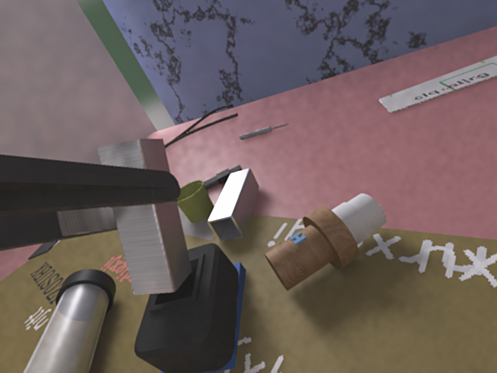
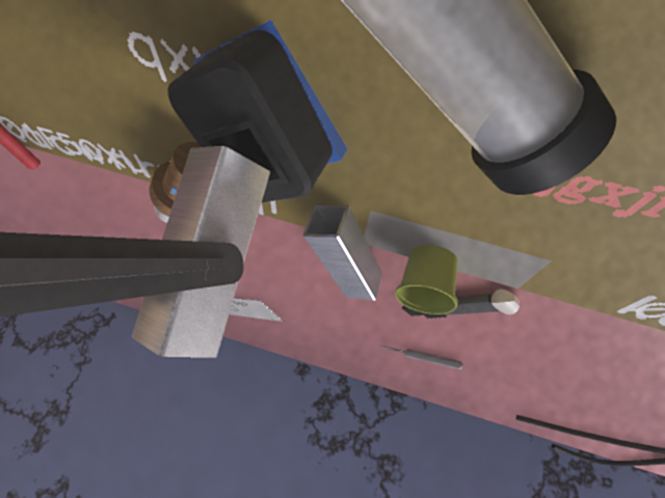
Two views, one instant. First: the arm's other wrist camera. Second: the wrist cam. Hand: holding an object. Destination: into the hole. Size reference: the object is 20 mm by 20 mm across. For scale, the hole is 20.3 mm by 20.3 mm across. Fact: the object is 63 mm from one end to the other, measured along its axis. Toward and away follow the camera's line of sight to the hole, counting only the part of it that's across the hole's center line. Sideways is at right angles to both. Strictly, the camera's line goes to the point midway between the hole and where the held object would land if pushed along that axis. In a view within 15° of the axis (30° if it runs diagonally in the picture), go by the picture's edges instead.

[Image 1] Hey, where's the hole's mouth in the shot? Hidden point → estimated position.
(177, 280)
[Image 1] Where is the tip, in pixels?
(164, 281)
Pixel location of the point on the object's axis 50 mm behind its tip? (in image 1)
(139, 173)
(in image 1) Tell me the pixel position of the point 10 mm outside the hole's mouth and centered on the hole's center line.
(165, 269)
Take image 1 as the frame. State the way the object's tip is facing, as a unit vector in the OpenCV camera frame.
[0.18, 0.97, 0.14]
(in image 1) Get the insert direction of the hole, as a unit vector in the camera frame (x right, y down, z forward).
[0.43, 0.72, 0.55]
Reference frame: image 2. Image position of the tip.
(230, 160)
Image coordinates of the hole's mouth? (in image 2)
(244, 159)
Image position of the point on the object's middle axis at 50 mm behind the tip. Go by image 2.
(186, 306)
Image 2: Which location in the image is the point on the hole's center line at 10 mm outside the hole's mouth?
(229, 177)
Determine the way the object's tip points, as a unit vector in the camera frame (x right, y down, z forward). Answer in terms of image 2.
[0.26, -0.96, 0.10]
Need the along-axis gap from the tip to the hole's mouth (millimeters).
7 mm
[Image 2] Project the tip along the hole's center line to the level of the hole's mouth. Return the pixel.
(240, 149)
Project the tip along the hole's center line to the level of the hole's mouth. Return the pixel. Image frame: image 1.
(173, 289)
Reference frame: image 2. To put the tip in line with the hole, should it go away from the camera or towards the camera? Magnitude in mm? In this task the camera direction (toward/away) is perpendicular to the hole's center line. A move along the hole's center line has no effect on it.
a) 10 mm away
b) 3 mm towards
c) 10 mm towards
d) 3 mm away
d
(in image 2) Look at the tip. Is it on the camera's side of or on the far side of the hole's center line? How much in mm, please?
camera's side, 3 mm
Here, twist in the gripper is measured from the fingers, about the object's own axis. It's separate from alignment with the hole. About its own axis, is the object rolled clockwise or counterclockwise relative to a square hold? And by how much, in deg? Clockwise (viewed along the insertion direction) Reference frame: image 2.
counterclockwise, 10 degrees
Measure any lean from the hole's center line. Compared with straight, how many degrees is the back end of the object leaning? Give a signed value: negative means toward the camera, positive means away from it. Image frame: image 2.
+23°
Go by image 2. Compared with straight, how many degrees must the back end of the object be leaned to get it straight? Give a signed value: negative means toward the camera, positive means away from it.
-23°
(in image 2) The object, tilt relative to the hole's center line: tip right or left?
left
